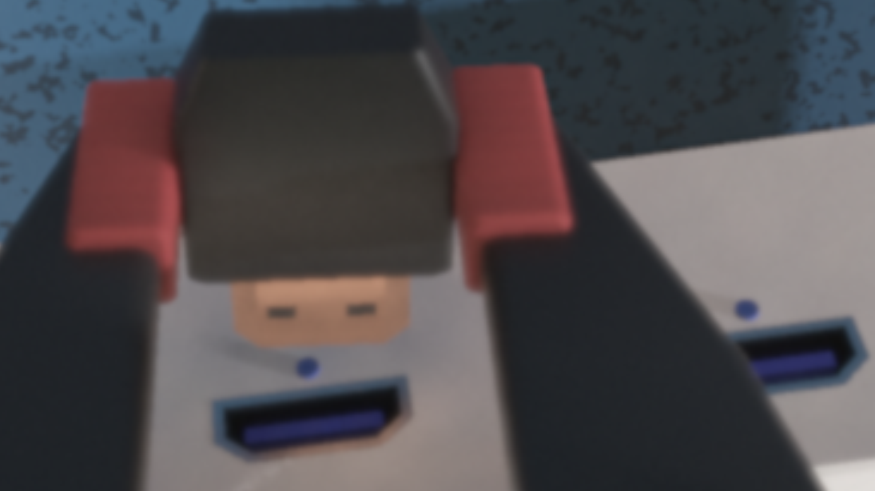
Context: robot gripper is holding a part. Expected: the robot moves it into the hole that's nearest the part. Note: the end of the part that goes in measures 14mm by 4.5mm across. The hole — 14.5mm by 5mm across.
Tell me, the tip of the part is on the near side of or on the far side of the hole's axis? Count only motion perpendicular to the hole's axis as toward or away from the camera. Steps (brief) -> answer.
Tip at (322, 325), hole at (312, 421)
Gap along the axis ≈ 6.5 mm
Pushed straight in, it lands at (331, 377)
Its miss has a component of 39.8 px to the far side
Scale that way ≈ 9.78 px/mm
Offset = 39.8 / 9.78 = 4.1 mm
=> Far side
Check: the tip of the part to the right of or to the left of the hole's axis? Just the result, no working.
Right
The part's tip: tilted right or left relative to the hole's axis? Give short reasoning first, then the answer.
Tip at (322, 325)
30 mm back along its center line: (311, 31)
If it were straight, that would be at (271, 39)
The difference has a component of 40.9 px right
At about 14.62 px/mm, that's 40.9 / 14.62 = 2.8 mm
Its tail end leans asin(2.8 / 30) = 5° that way, so its tip points left
=> Left
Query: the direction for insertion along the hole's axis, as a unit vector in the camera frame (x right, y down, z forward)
[0.12, 0.76, 0.64]
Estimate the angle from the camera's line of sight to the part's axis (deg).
42
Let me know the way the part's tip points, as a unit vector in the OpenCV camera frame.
[0.03, 0.77, 0.63]
